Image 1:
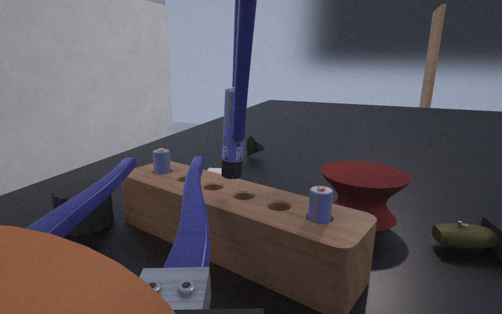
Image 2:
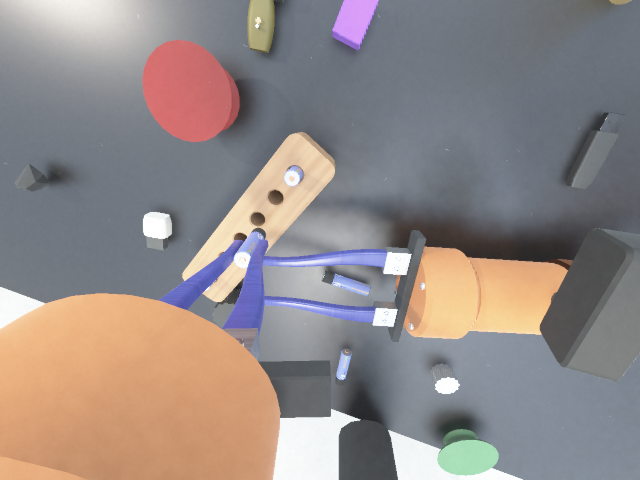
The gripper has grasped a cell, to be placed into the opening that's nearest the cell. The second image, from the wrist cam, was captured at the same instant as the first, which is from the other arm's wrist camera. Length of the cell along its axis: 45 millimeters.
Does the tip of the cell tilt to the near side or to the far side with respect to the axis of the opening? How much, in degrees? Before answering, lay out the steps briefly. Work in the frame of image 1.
If it were straight, the cell would be seen about 71° from end-on
It's seen about 68° from end-on
Its tail end leans 71 - 68 = 3° to the near side, so its tip points to the far side
Answer: Far side, 3°
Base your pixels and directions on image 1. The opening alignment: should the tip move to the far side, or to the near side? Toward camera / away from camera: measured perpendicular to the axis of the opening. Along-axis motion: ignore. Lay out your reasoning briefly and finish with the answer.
Image 1: tip at (231, 175), opening at (243, 195)
Image 2: tip at (258, 234), opening at (257, 219)
Let g be the gap along the axis, d the offset away from image 1's camera, and s the offset to the right in image 1
s ≈ -6.5 mm
In image 1 it looks 10.0 mm out along the axis: 0.93 g + 0.38 d + 0.01 s = 10.0
In image 2 it looks 7.3 mm across the axis (right is positive): -0.78 d - 0.62 s = 7.3
Solving: g = 12.5 mm, d = -4.2 mm
Answer: Far side
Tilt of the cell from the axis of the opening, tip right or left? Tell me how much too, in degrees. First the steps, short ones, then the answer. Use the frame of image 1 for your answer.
Tip at (231, 175)
10 mm back along its center line: (232, 157)
If it were straight, that would be at (231, 157)
The difference has a component of 1.1 px right
At about 1.97 px/mm, that's 1.1 / 1.97 = 0.6 mm
Its tail end leans asin(0.6 / 10) = 3° that way, so its tip points left
Answer: Left, 3°
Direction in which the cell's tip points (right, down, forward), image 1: [-0.07, 0.94, 0.33]
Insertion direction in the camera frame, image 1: [-0.01, 0.96, 0.27]
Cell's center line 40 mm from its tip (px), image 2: (244, 257)
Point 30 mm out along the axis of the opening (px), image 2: (244, 234)
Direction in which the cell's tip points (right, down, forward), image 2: [-0.01, -0.34, 0.94]
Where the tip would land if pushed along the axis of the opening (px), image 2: (263, 228)
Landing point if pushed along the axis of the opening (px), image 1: (231, 198)
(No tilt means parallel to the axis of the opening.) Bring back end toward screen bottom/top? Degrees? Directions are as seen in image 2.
Toward screen bottom, 3°
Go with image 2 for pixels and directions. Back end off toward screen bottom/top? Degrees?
Toward screen top, 3°
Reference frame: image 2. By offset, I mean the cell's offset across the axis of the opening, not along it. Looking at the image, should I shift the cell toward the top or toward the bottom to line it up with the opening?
Shift it toward the top of the image.
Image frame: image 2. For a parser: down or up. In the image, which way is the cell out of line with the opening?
down
